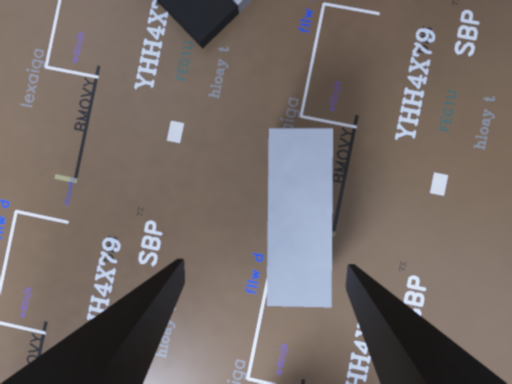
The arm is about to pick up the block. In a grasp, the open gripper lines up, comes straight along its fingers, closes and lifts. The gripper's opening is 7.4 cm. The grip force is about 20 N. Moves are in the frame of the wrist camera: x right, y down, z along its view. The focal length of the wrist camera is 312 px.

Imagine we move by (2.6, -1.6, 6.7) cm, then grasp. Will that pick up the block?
No

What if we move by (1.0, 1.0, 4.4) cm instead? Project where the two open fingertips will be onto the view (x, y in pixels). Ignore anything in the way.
(217, 268) and (341, 272)

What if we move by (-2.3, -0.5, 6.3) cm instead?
(171, 238) and (283, 242)
